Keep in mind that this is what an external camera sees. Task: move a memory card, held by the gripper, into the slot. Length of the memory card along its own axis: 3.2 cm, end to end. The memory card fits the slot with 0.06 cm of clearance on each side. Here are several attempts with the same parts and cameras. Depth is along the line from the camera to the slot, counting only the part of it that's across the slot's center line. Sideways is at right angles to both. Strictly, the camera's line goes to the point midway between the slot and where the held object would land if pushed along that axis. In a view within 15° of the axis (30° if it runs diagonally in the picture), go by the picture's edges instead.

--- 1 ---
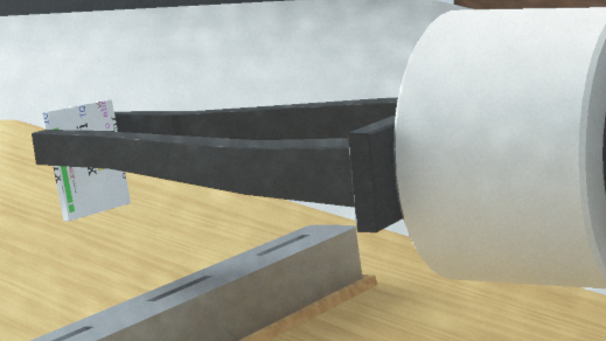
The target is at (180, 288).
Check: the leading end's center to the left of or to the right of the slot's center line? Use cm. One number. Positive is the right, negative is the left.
-1.89

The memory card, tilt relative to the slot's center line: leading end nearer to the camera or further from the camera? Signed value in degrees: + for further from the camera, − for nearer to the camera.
-3

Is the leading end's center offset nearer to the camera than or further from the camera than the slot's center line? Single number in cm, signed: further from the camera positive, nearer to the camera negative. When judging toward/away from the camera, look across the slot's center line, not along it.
2.26

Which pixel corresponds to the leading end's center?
(98, 212)

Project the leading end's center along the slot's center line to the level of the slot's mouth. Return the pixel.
(110, 282)

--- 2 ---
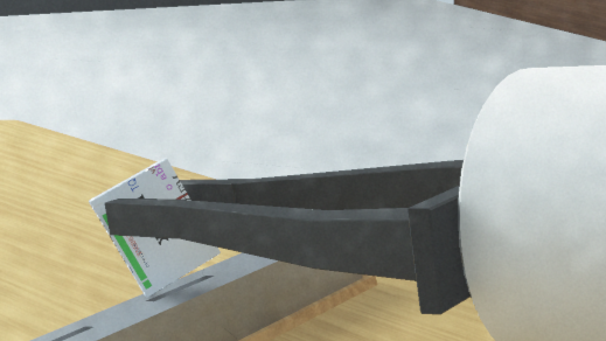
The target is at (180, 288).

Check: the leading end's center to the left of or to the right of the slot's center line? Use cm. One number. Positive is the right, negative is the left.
0.14

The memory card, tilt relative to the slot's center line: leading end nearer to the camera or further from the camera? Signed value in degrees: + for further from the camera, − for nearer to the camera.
4

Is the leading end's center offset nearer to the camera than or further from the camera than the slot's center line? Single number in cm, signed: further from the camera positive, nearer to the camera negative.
-0.14

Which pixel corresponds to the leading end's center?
(183, 274)

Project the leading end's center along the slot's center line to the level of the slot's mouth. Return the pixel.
(186, 288)

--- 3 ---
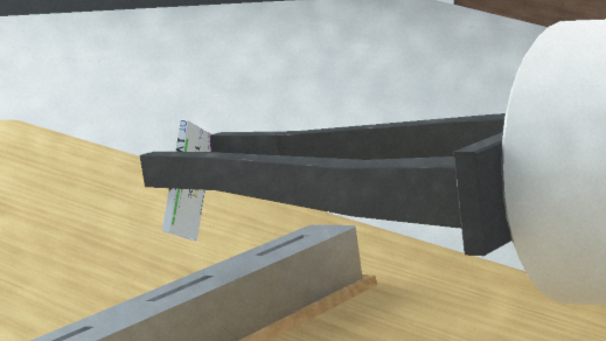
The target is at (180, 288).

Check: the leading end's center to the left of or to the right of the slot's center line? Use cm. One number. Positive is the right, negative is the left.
0.21

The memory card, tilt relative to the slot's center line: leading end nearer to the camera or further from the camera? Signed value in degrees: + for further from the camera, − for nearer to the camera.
-15

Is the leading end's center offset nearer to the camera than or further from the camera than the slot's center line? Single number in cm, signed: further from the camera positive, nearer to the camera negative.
0.02

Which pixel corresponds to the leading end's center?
(179, 236)

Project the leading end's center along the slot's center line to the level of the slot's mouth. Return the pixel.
(188, 286)

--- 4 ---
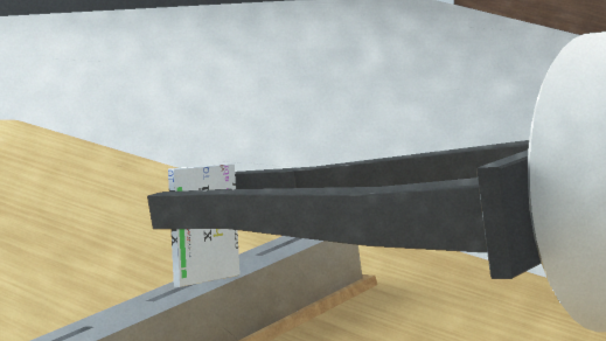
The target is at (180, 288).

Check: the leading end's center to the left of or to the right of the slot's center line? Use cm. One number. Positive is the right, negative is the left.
0.75

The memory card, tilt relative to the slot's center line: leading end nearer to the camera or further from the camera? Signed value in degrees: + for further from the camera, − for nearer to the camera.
-6

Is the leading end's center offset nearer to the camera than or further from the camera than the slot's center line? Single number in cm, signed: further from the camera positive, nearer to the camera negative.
-1.70

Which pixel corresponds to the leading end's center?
(207, 281)

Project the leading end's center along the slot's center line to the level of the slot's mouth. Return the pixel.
(210, 298)

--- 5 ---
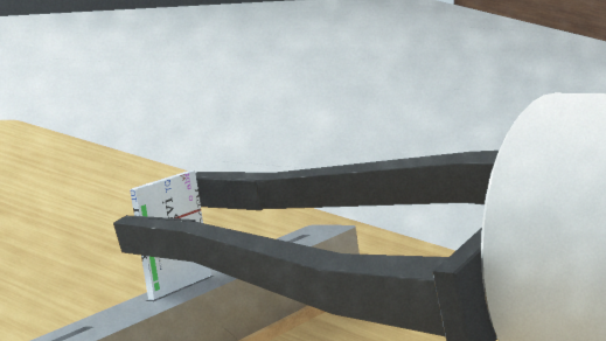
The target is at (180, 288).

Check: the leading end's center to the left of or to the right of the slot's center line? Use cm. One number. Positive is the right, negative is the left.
0.01

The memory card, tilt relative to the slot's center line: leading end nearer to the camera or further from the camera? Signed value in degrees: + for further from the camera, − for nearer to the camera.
0

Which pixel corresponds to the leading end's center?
(181, 287)

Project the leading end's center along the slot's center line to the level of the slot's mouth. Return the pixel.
(181, 288)

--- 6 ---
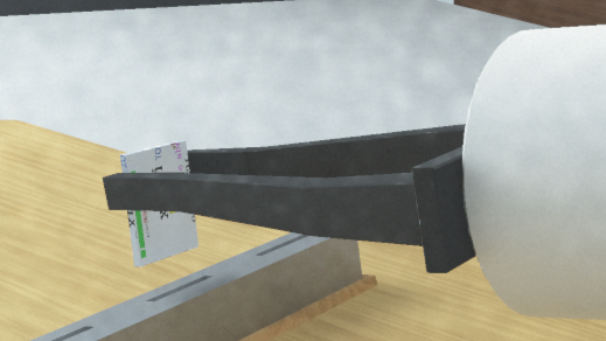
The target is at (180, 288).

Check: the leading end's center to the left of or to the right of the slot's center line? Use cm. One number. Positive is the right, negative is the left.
-0.22

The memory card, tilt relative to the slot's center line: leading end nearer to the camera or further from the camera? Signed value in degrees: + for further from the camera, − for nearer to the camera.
0

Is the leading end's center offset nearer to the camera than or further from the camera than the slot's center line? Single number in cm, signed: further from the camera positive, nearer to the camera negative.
0.21

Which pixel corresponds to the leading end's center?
(167, 256)

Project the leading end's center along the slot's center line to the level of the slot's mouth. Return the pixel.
(172, 287)

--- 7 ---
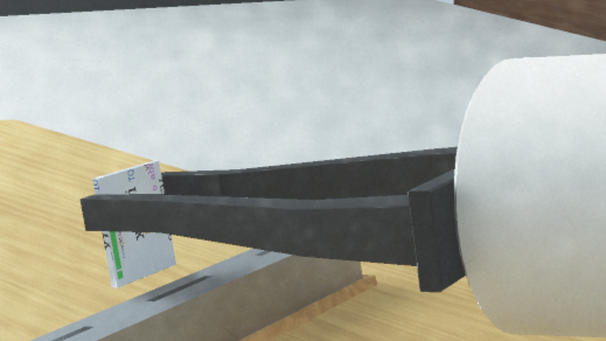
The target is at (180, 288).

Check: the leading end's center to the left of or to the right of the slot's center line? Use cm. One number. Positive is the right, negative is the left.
-0.92

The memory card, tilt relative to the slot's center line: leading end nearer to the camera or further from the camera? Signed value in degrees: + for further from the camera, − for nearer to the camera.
0

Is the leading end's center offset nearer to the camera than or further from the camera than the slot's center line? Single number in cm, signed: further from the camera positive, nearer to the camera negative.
0.88

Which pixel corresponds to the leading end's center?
(145, 276)

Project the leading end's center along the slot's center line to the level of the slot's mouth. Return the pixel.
(146, 286)

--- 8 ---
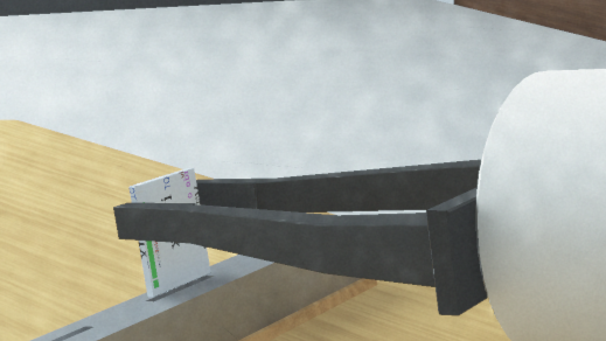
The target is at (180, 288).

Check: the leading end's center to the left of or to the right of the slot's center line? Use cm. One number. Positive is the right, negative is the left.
0.00

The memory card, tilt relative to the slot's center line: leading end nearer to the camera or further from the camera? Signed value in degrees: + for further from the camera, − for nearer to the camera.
0

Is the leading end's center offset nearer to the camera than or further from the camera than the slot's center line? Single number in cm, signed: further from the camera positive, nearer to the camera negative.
0.00

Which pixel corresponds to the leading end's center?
(180, 284)

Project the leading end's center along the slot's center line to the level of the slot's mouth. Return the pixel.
(180, 288)
